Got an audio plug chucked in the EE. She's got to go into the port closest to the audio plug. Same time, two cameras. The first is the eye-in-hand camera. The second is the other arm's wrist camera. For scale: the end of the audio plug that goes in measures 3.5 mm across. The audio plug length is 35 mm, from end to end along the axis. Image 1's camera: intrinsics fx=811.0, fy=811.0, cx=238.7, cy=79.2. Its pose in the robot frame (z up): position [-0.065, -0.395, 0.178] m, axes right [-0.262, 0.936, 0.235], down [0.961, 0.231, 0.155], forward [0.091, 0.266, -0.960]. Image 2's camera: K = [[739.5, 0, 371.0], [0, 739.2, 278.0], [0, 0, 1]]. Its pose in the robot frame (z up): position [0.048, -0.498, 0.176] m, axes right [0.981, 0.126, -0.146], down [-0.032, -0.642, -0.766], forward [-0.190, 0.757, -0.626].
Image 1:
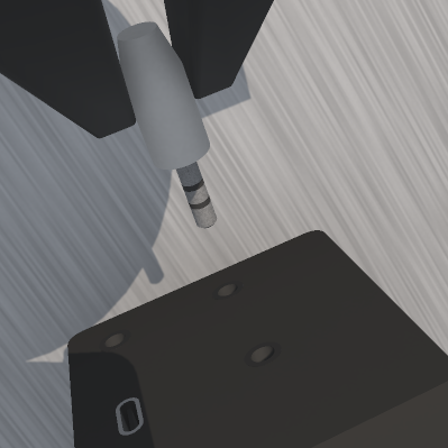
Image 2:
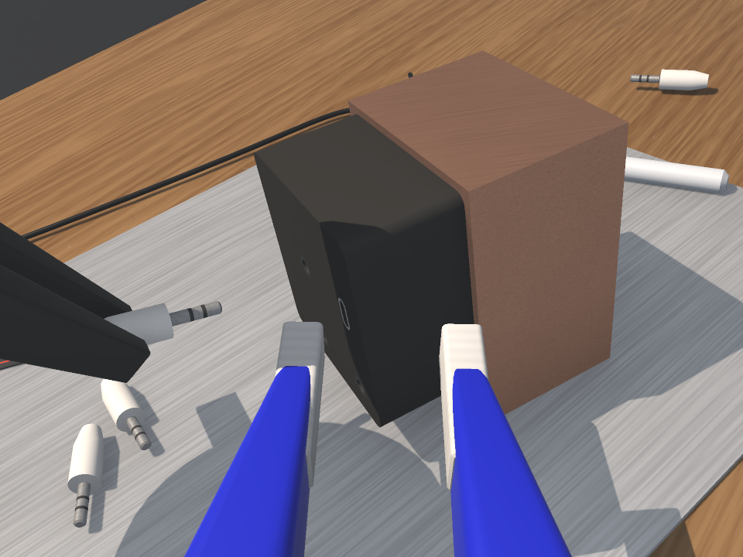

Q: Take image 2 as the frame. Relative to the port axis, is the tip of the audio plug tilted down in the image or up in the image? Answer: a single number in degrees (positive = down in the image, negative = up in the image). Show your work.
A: Tip at x=220, y=306
20 mm back along its center line: x=144, y=326
If it were straight, that would be at x=148, y=338
The difference has a component of 12.1 px up in the image
At about 3.91 px/mm, that's 12.1 / 3.91 = 3.1 mm
Its tail end leans asin(3.1 / 20) = 9° that way, so its tip points down in the image
Final answer: 9
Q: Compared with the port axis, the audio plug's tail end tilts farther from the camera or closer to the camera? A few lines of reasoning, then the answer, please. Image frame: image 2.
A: If it were straight, the audio plug would be seen about 85° from end-on
It's seen about 78° from end-on
Its tail end leans 85 - 78 = 7° closer to the camera, so its tip points farther from the camera
Final answer: Closer
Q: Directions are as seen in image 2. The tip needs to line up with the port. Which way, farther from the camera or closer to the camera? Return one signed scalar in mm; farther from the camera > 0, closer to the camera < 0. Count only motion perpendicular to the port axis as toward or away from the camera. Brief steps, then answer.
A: Image 2: tip at x=220, y=306, port at x=305, y=266
Image 1: tip at x=207, y=223, port at x=262, y=354
Let g be the gap along the axis, d the offset away from image 2's camera, and s the offset downward in image 2
s ≈ 0.8 mm
In image 2 it looks 24.9 mm out along the axis: 0.98 g + 0.21 d = 24.9
In image 1 it looks -0.9 mm across the axis (right is positive): 0.74 d - 0.67 s = -0.9
Solving: g = 25.5 mm, d = -0.5 mm
Final answer: 0.5
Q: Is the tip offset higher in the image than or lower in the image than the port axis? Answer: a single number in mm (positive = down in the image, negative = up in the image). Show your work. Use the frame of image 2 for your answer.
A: Tip at x=220, y=306, port at x=305, y=266
Gap along the axis ≈ 25.6 mm
Pushed straight in, it lands at x=307, y=269
Its miss has a component of 2.9 px down in the image
Scale that way ≈ 3.63 px/mm
Offset = 2.9 / 3.63 = 0.8 mm
Final answer: 0.8
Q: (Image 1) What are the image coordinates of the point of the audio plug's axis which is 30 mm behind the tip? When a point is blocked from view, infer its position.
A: x=148, y=62
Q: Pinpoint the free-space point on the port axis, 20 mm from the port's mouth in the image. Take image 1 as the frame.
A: x=224, y=251
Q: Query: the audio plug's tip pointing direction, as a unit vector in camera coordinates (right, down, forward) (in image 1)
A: [0.28, 0.87, 0.42]
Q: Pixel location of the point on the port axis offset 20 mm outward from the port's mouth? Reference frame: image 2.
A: x=238, y=295
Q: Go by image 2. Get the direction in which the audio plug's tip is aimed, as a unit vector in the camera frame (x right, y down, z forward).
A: [0.88, -0.24, 0.40]
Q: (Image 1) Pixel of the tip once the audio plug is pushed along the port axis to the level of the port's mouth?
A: x=257, y=355
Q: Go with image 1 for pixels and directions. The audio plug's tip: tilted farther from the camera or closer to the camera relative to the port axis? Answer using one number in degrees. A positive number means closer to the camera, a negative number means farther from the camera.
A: -12
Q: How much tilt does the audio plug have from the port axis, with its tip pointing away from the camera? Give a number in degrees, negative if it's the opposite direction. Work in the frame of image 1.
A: 12
